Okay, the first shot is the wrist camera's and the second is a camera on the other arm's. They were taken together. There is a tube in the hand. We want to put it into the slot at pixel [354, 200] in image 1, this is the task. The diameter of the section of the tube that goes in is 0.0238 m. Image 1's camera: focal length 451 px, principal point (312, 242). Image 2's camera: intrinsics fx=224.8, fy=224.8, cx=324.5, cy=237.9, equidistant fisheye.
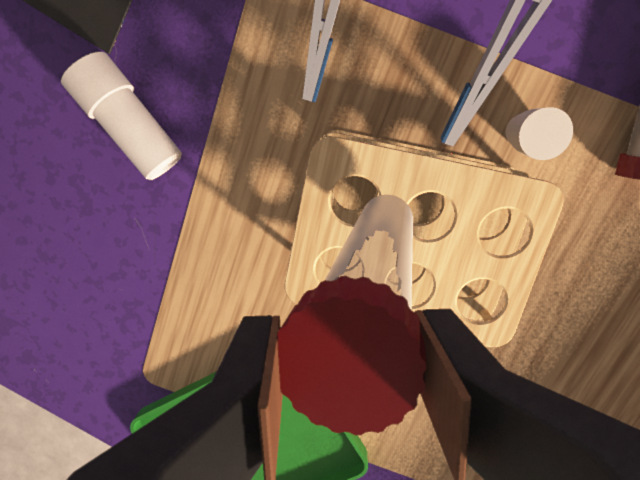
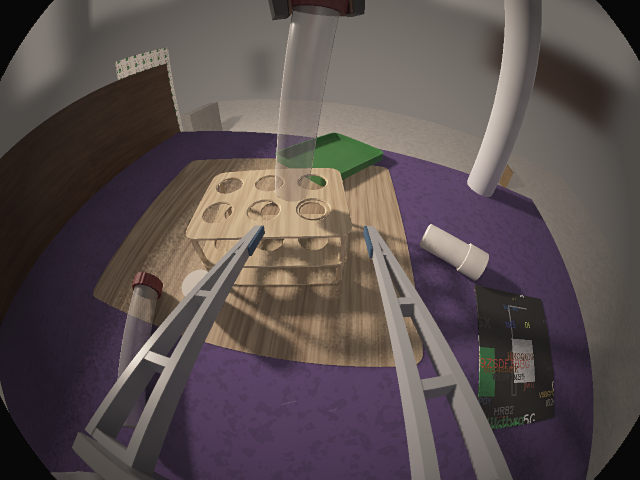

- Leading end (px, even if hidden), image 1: (386, 219)
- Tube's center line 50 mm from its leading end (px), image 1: (378, 249)
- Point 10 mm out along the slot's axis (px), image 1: (354, 205)
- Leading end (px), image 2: (291, 192)
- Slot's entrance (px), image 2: (313, 208)
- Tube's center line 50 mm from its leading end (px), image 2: (298, 125)
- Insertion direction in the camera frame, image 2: [-0.04, 0.68, 0.73]
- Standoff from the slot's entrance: 13.1 mm
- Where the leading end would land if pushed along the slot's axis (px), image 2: (292, 206)
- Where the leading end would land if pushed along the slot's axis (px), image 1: (385, 213)
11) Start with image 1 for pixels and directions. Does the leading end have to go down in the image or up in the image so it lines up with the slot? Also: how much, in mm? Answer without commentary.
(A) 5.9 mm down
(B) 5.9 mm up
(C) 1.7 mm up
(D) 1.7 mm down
B
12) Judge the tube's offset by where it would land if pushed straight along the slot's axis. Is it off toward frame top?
No
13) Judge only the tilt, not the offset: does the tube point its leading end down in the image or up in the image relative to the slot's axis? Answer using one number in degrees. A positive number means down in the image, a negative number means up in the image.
1.0
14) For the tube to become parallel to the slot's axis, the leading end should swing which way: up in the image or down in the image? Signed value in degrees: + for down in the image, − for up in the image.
-1.0
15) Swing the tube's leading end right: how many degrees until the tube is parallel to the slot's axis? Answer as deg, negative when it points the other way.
-7.4
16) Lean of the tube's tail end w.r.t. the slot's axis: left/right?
Left
